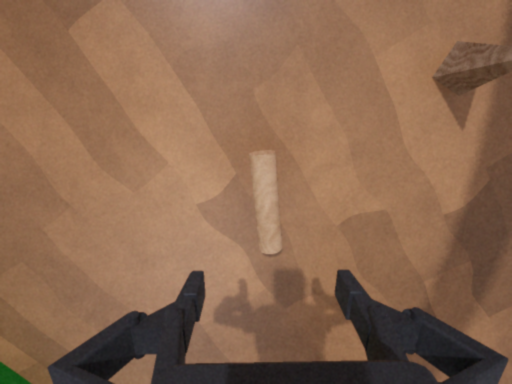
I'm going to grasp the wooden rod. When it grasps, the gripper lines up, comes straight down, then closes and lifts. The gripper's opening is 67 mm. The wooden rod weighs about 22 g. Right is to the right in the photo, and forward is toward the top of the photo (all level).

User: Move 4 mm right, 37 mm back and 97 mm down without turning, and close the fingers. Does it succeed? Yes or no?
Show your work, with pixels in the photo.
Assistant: Open fingertips: [230, 246] and [301, 246]
Their height above the table: 18 mm
Way in: clear.
The fingers overlap it by 5 mm from their tips.
They meet a corner or a slope.
That's too steep for friction to hold.
Answer: No
